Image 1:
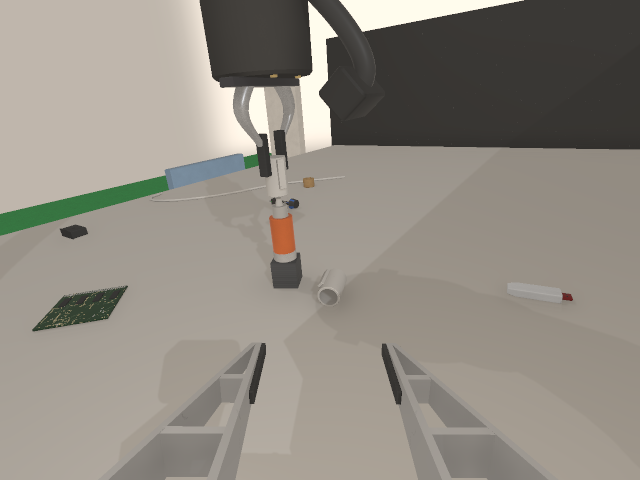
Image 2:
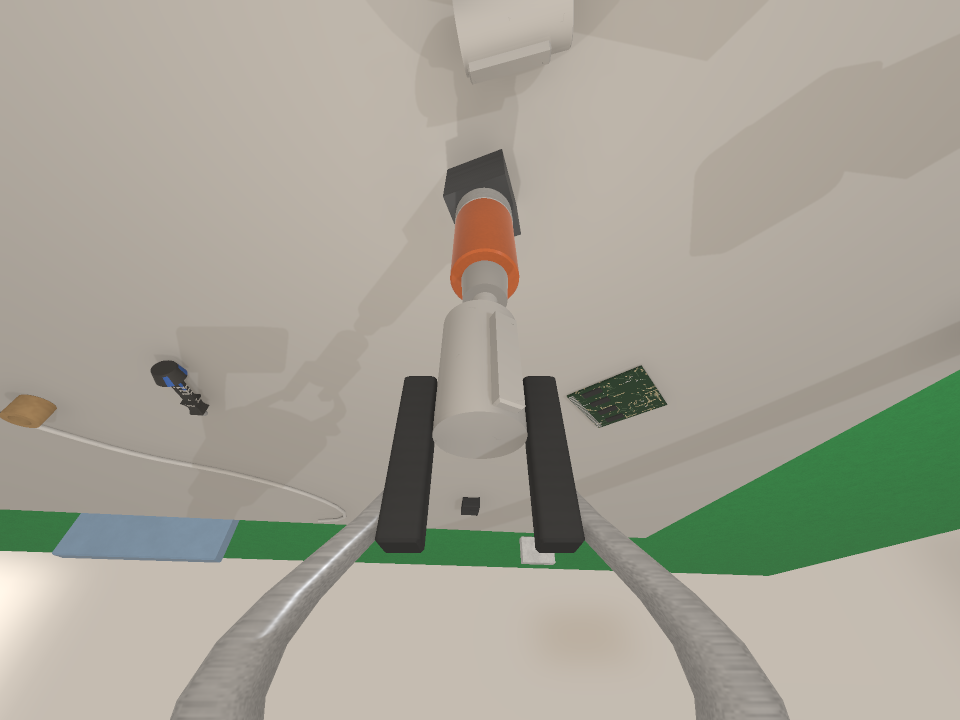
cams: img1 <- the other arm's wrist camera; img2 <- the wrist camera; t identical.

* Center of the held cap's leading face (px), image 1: [278, 194]
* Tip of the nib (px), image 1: [278, 198]
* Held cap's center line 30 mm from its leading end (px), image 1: [273, 158]
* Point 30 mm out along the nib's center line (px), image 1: [274, 162]
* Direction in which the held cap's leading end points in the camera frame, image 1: [0.07, 0.93, 0.37]
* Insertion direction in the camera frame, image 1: [0.07, 0.93, 0.37]
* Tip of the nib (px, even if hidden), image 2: [485, 318]
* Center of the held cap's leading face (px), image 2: [479, 327]
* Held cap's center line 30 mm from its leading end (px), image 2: [479, 430]
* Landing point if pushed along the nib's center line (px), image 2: [479, 320]
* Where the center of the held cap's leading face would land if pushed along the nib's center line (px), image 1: [278, 197]
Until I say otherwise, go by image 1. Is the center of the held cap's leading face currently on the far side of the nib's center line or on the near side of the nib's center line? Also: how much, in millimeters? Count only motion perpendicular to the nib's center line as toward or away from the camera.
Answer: Far side, 1.6 mm
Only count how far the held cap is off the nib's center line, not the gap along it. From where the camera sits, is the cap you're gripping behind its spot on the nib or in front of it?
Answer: Behind
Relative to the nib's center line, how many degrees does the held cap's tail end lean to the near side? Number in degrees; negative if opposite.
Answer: 0
